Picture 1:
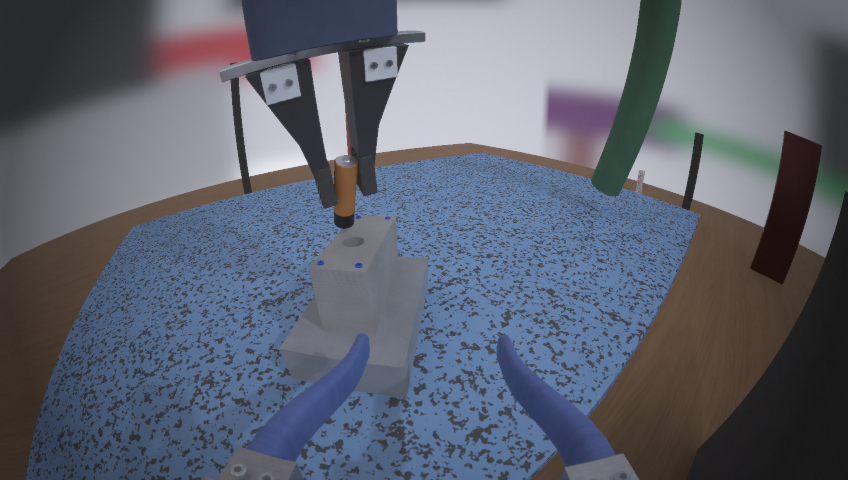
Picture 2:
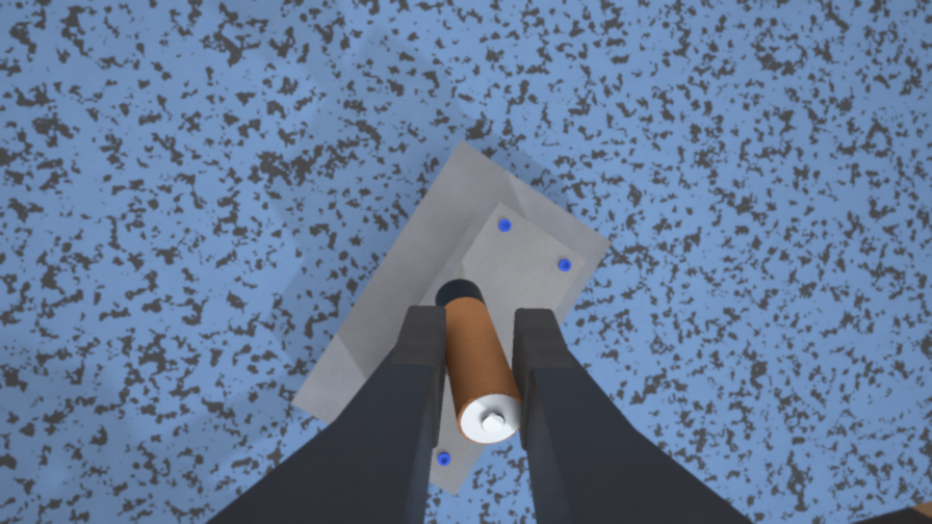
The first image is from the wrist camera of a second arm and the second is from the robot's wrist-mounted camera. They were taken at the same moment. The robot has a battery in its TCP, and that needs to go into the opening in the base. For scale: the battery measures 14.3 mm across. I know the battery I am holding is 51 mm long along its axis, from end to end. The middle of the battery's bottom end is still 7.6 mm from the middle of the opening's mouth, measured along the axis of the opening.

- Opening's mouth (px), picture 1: (353, 241)
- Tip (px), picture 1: (344, 222)
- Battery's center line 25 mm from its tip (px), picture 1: (344, 193)
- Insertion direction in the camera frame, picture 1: [0.01, 0.90, 0.43]
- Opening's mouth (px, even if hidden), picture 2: (459, 354)
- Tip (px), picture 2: (458, 299)
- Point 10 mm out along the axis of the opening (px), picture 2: (463, 362)
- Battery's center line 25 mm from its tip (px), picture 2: (472, 347)
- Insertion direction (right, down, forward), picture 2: [-0.13, -0.02, 0.99]
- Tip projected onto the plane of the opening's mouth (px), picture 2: (455, 296)
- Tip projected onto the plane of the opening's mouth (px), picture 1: (345, 232)

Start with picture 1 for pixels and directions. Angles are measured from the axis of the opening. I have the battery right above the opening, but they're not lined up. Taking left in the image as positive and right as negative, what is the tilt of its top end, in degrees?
-6°

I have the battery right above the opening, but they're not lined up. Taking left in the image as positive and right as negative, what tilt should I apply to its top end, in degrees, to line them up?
6°

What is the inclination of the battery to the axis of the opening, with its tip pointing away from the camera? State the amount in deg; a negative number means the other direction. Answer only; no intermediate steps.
22

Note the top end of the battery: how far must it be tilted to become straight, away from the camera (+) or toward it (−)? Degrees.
22°

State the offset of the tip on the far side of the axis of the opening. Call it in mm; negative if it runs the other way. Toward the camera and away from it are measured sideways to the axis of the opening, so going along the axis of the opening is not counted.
18.0

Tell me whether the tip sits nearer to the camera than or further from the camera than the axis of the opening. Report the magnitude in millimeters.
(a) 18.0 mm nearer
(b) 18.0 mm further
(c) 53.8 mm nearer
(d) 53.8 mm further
b

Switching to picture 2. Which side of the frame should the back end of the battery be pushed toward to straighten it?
Left
